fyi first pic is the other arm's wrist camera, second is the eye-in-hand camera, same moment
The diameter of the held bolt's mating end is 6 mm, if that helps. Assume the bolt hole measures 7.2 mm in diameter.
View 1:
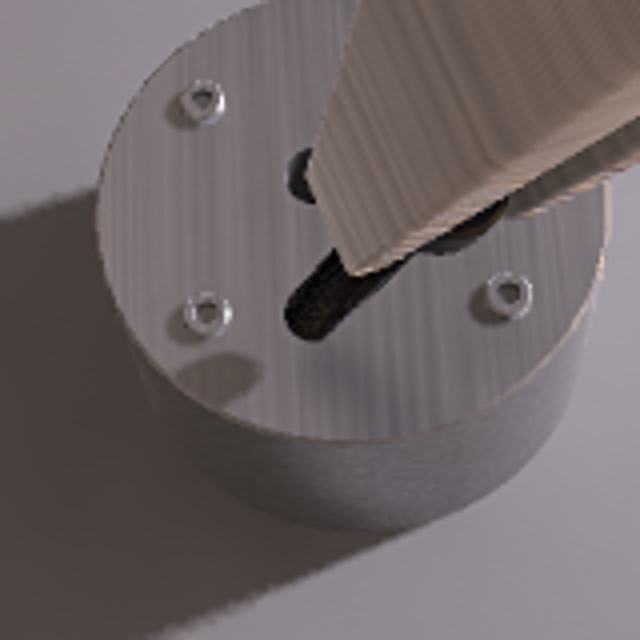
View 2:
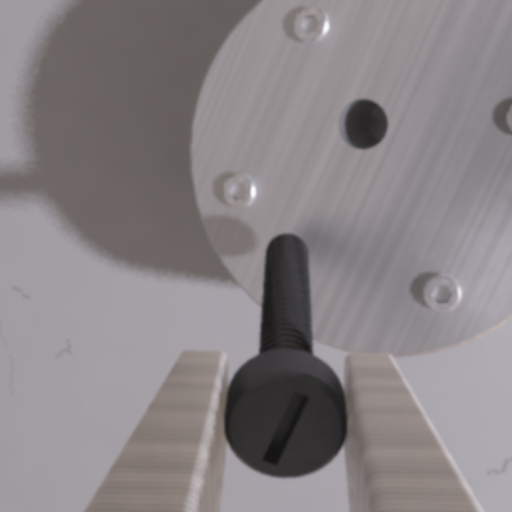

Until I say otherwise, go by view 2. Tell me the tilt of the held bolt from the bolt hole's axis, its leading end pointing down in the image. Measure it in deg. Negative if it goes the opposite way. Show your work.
Leading end at [286, 251]
30 mm back along its center line: [285, 367]
If it were straight, that would be at [208, 296]
The difference has a component of 69.5 px down in the image
At about 9.63 px/mm, that's 69.5 / 9.63 = 7.2 mm
Its tail end leans asin(7.2 / 30) = 14° that way, so its leading end points up in the image
=> -14
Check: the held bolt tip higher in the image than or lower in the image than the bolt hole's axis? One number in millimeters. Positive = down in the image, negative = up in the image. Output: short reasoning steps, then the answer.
Leading end at [286, 251], bolt hole at [362, 124]
Gap along the axis ≈ 6.5 mm
Pushed straight in, it lands at [299, 245]
Its miss has a component of 122.4 px down in the image
Scale that way ≈ 6.94 px/mm
Offset = 122.4 / 6.94 = 17.6 mm
=> 17.6
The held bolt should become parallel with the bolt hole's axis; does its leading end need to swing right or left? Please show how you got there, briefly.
Leading end at [286, 251]
30 mm back along its center line: [285, 367]
If it were straight, that would be at [208, 296]
The difference has a component of 71.5 px right
At about 9.22 px/mm, that's 71.5 / 9.22 = 7.8 mm
Its tail end leans asin(7.8 / 30) = 15° that way, so its leading end points left
=> right
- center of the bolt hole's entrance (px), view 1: [316, 175]
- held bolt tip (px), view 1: [310, 316]
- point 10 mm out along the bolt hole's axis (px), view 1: [311, 131]
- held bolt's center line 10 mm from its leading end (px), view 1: [339, 286]
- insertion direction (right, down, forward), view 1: [0.04, 0.43, 0.90]
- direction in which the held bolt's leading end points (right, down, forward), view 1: [-0.30, 0.33, 0.90]
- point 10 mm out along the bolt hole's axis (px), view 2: [348, 124]
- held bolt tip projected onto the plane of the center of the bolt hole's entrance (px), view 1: [313, 340]
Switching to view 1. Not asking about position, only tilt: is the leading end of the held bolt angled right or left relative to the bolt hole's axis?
left
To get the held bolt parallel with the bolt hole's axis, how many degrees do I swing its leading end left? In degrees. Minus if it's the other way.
-19
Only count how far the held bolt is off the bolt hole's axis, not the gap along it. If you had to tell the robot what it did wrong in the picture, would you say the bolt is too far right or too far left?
I'd say it's too far left.
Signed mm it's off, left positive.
2.6 mm
